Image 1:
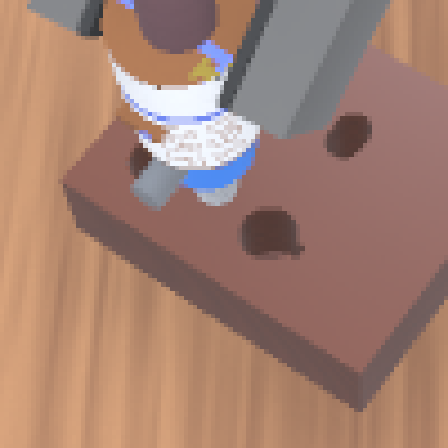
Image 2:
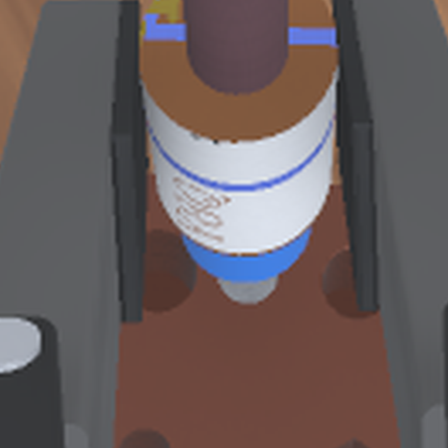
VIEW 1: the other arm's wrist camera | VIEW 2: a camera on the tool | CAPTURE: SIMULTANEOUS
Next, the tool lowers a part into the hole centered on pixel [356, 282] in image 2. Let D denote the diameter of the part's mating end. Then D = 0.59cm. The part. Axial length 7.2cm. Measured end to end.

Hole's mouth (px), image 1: (152, 161)
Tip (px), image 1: (216, 185)
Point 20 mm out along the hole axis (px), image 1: (133, 79)
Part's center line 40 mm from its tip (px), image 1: (182, 37)
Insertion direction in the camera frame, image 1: [0.01, 0.47, 0.88]
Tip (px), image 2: (248, 274)
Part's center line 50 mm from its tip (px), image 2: (236, 10)
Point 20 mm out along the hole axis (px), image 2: (373, 211)
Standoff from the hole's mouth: 0.003 m
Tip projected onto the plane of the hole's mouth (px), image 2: (247, 283)
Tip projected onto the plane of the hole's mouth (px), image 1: (218, 196)

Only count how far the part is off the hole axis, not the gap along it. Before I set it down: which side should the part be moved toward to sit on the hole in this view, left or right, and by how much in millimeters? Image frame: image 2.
Right, 10 millimeters

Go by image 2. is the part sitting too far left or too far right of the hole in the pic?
too far left

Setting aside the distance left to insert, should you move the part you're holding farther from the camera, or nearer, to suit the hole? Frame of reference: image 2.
Farther

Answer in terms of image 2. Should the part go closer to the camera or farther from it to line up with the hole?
Farther

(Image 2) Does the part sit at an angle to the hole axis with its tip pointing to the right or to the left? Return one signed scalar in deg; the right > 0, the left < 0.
+4

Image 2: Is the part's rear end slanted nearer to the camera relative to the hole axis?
No

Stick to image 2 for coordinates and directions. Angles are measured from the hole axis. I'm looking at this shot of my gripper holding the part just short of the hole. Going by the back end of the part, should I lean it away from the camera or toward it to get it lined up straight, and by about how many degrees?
Toward the camera, 4°
